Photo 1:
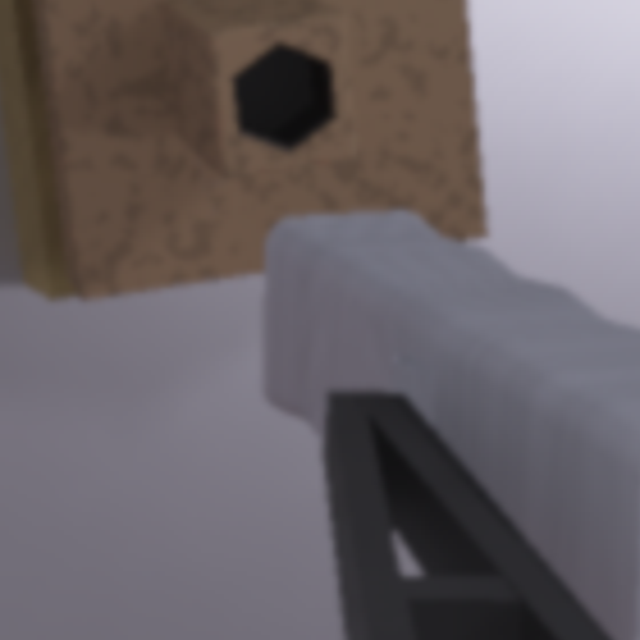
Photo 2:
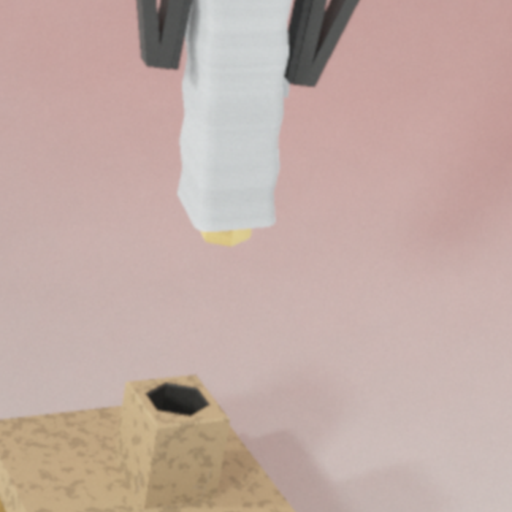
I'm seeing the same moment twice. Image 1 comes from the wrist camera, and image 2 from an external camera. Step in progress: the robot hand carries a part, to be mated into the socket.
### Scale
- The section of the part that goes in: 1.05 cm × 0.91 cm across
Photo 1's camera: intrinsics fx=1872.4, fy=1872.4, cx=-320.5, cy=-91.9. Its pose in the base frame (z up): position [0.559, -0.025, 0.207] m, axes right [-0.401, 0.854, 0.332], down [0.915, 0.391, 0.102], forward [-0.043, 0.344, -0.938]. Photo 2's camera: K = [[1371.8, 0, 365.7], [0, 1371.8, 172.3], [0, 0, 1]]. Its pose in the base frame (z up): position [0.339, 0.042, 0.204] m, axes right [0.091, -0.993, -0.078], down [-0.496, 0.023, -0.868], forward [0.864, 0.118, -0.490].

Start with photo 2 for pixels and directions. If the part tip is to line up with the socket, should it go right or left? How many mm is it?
4 mm left
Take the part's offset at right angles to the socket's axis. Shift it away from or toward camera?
Toward
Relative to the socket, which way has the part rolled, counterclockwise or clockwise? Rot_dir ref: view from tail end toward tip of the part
Clockwise
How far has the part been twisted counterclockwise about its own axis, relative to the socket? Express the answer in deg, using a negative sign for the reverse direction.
-8
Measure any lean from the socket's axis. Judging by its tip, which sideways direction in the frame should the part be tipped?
Left
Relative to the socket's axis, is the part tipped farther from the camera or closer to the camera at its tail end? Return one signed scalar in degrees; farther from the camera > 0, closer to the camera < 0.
-5
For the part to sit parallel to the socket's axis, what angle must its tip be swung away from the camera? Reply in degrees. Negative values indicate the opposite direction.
-5
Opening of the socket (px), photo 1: [284, 97]
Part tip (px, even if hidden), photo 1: [313, 291]
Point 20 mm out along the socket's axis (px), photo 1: [355, 149]
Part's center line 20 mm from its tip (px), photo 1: [428, 363]
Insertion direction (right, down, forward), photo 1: [-0.03, -0.16, 0.99]
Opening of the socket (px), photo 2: [177, 399]
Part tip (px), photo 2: [224, 234]
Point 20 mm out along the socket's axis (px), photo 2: [193, 307]
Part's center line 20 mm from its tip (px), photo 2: [229, 141]
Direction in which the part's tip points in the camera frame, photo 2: [-0.10, 0.89, 0.44]
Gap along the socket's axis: 30 mm
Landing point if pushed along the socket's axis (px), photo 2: [200, 369]
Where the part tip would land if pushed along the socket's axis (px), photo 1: [213, 192]
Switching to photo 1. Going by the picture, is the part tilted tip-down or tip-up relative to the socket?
tip-down
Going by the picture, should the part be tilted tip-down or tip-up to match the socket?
tip-up
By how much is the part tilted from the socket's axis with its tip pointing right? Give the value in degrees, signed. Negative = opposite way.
-7
